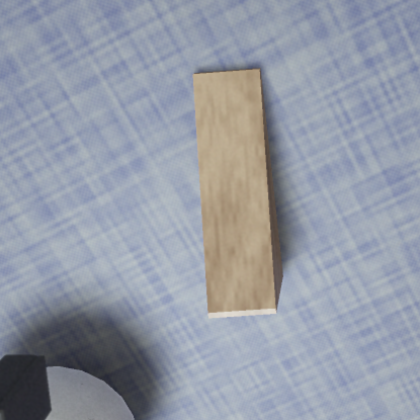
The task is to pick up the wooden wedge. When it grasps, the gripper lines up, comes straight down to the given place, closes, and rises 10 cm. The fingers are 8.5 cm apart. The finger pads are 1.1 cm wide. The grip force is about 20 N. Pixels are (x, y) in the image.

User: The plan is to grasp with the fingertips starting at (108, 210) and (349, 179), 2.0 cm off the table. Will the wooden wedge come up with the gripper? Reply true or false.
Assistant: false
